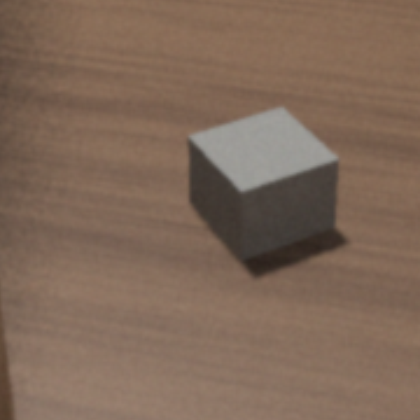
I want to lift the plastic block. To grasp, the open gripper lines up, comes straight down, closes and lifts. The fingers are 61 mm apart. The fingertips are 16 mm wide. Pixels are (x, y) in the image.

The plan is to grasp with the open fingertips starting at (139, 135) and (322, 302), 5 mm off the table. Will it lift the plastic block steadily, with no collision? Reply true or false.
true
